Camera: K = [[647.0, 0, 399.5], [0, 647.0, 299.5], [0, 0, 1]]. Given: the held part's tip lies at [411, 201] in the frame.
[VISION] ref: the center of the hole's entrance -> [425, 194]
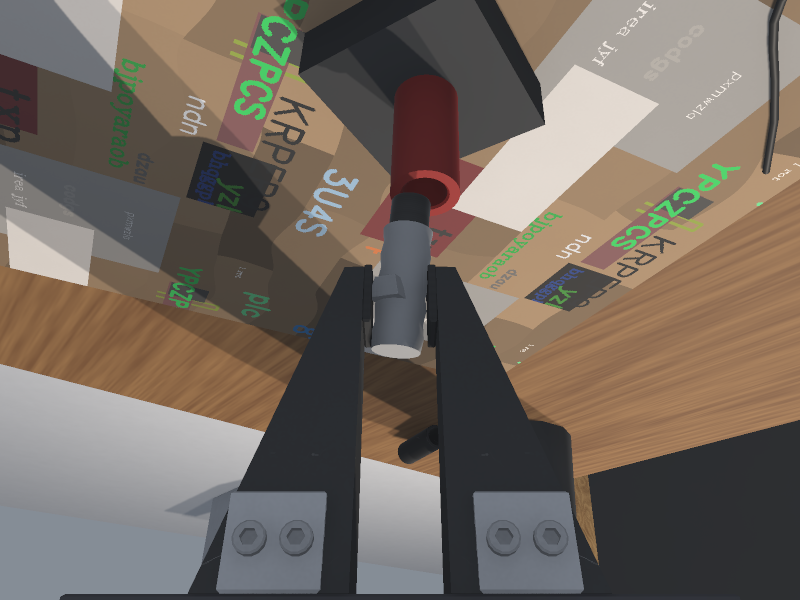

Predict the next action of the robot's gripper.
Swing the held part's tail end 4.1° right and 10.7° closer to the camera, pivoting on its tip. Shift the held part 3 mm right and 2 mm closer to the camera. Then push it straight in.
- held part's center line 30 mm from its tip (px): [399, 312]
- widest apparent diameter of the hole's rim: 45 px
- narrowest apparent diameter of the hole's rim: 29 px
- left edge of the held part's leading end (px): [392, 200]
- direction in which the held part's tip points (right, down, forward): [0.10, -0.93, 0.35]
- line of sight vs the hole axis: 49.5°
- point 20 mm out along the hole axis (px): [424, 259]
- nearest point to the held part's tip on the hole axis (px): [424, 197]
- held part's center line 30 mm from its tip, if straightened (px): [408, 303]
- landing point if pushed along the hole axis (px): [411, 198]
